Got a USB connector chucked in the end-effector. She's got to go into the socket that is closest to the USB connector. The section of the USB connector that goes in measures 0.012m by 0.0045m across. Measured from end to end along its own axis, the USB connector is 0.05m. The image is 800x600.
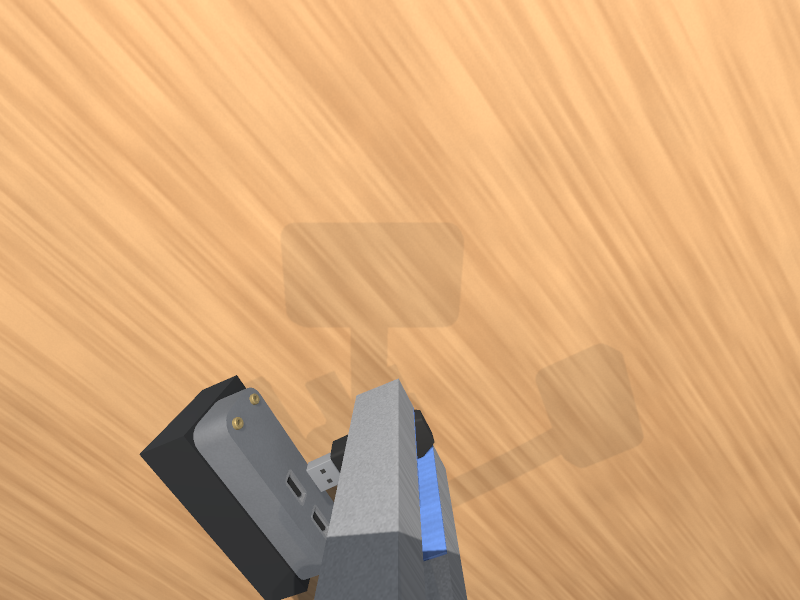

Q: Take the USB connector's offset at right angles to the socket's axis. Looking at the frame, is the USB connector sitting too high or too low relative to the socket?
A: Too high

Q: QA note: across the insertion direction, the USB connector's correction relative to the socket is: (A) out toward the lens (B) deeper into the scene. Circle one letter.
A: B

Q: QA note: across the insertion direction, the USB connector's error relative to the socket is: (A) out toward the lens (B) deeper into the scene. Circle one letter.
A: A

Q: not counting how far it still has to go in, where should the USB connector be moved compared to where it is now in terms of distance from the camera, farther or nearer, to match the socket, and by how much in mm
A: farther, 3 mm

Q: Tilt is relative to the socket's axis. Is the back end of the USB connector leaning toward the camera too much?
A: No

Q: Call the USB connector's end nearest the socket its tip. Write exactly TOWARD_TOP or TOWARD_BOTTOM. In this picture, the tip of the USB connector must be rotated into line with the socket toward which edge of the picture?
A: TOWARD_TOP
